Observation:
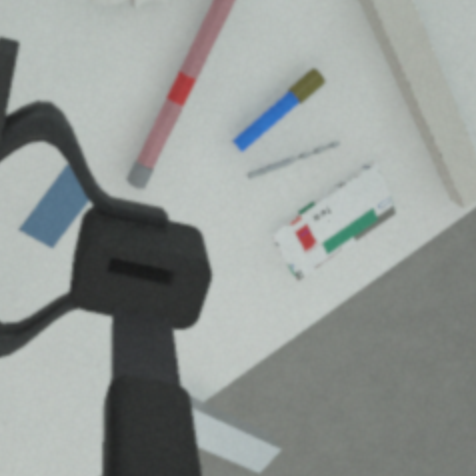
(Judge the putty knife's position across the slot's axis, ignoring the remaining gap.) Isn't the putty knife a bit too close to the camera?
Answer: No

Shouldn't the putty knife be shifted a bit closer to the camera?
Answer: Yes

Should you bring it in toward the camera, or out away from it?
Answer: In toward the camera
